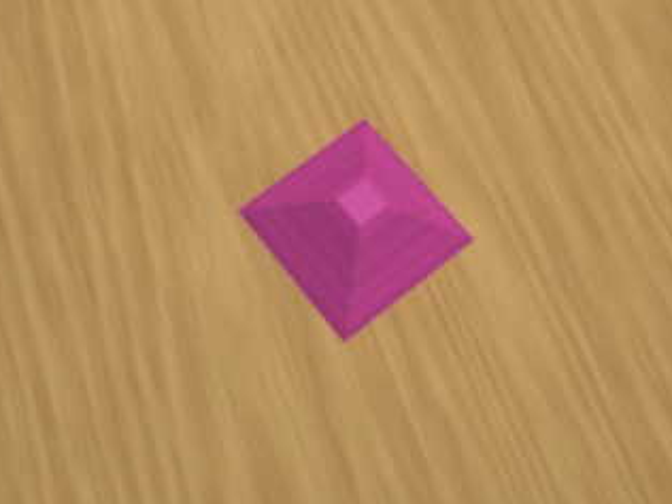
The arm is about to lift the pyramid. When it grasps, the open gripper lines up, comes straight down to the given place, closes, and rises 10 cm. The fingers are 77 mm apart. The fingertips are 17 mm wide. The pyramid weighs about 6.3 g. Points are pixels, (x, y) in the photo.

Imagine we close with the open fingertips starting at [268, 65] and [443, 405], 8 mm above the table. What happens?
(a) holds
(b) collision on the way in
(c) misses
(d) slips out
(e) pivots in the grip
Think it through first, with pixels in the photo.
Way in: clear.
The fingers overlap it by 6 mm from their tips.
They meet a corner or a slope.
That's too steep for friction to hold.
Answer: d
